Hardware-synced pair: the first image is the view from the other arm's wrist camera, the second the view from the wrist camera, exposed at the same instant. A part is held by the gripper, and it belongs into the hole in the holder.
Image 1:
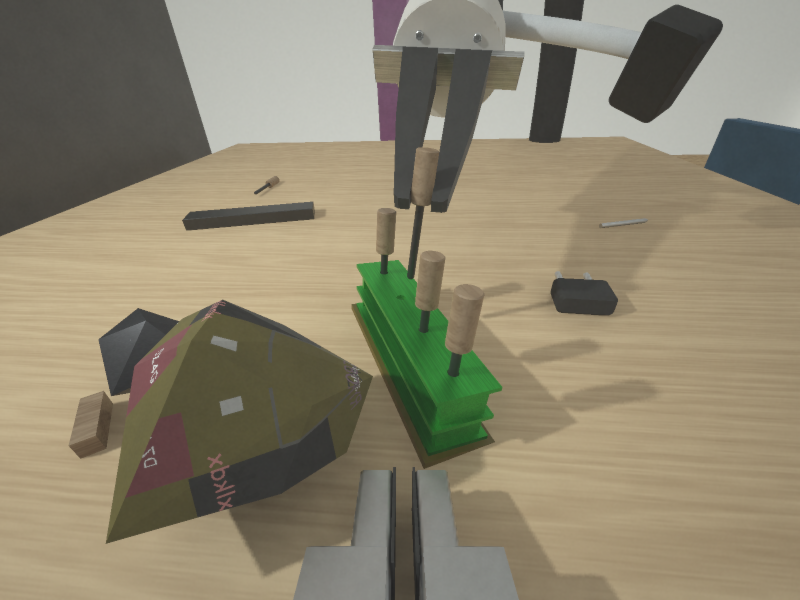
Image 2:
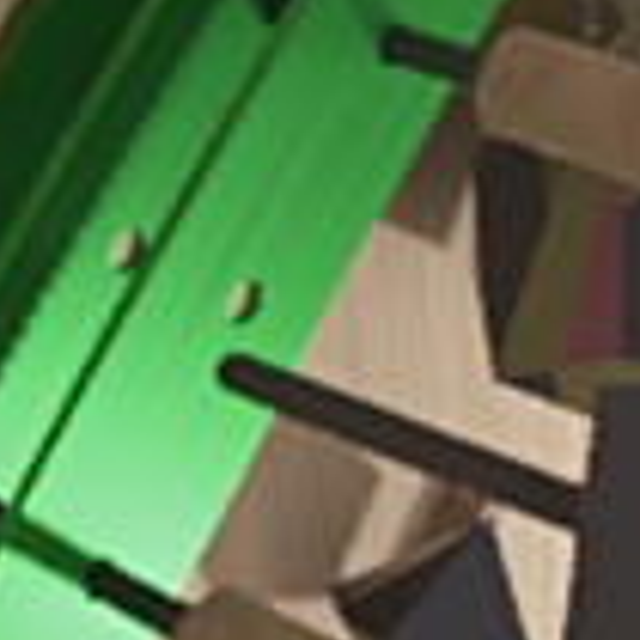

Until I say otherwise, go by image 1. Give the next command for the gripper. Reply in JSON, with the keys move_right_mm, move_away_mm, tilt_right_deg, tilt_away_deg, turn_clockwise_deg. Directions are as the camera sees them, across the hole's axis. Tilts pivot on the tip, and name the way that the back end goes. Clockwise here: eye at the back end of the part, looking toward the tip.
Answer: {"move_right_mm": -4.0, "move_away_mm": -10.0, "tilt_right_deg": -2, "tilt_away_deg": 1, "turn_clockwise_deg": 0}
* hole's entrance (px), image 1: (401, 297)
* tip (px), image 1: (410, 279)
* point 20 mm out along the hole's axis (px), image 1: (404, 263)
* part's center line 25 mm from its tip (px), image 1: (416, 235)
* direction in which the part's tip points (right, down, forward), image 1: [-0.10, 0.84, 0.53]
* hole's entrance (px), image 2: (246, 303)
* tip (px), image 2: (219, 365)
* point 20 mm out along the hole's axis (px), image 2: (414, 374)
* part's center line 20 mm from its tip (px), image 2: (397, 437)
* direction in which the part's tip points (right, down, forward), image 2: [-0.87, -0.29, 0.40]
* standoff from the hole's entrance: 6.2 mm
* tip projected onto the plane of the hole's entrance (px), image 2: (169, 342)
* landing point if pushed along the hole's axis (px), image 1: (409, 288)
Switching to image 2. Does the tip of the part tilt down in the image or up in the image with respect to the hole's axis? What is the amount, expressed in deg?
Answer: 2° down
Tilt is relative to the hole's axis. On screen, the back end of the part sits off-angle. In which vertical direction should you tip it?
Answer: Down
